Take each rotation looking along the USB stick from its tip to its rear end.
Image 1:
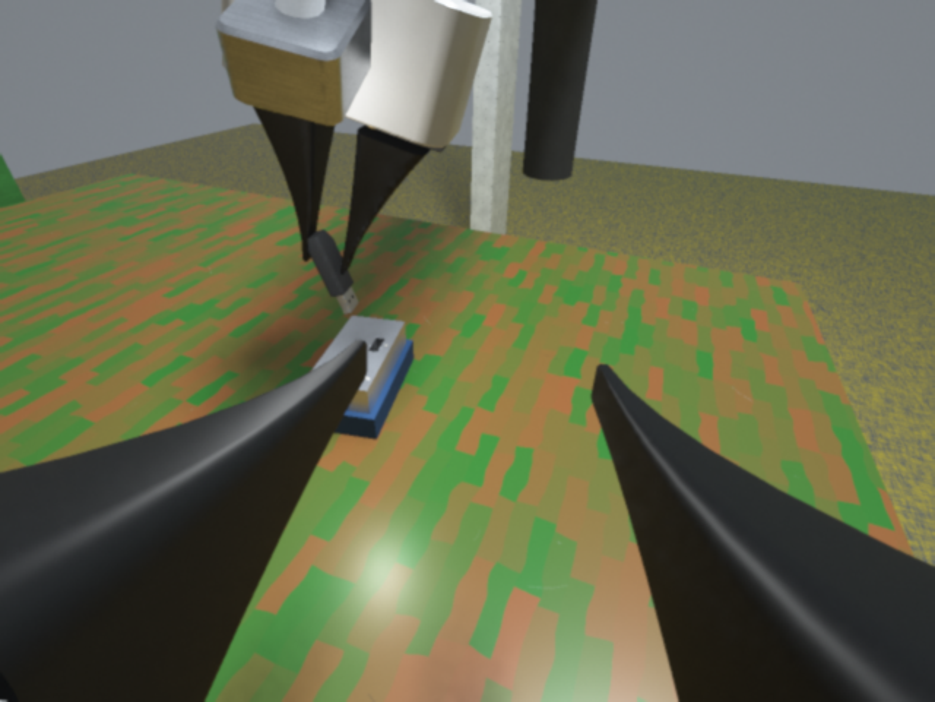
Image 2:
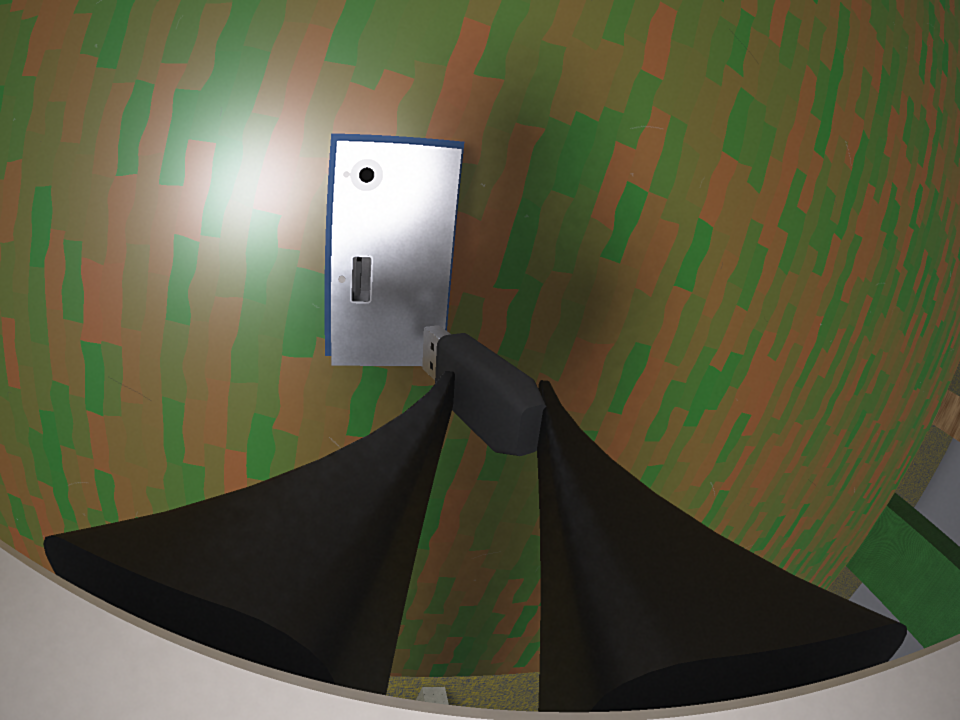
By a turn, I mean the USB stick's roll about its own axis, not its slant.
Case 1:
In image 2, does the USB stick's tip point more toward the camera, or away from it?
Away
